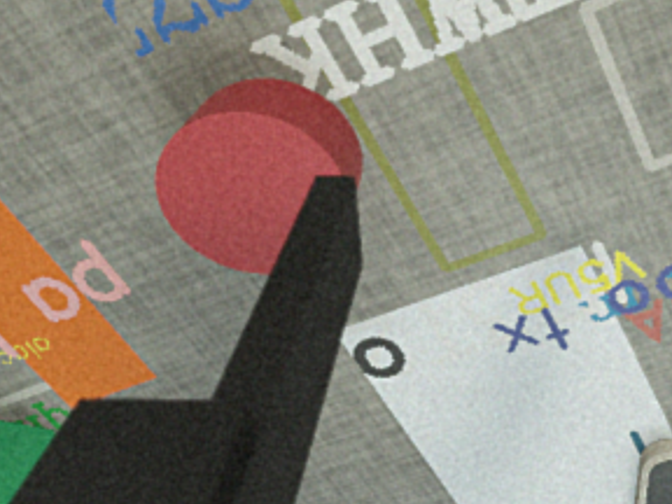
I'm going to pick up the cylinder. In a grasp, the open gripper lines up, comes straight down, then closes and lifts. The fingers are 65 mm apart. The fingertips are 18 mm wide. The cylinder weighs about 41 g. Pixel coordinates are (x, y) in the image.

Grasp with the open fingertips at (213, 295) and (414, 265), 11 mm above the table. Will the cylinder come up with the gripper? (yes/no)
no
